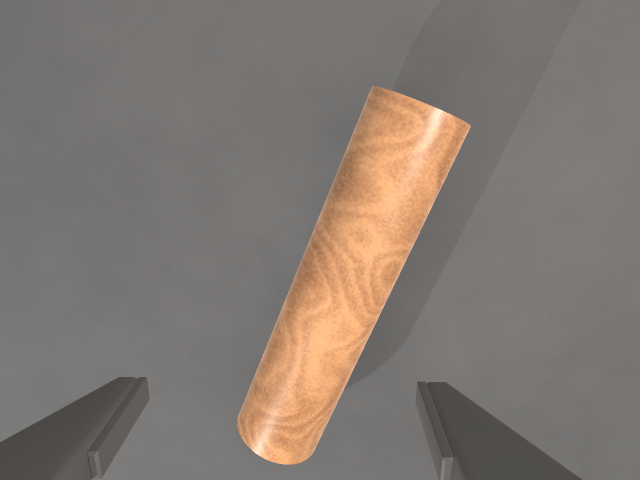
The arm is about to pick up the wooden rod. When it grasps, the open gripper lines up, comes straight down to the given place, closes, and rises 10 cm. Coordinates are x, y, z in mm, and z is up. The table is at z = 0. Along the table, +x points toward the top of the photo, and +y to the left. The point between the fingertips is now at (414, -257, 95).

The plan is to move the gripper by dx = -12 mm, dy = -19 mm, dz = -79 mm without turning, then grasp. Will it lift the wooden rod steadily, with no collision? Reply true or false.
true
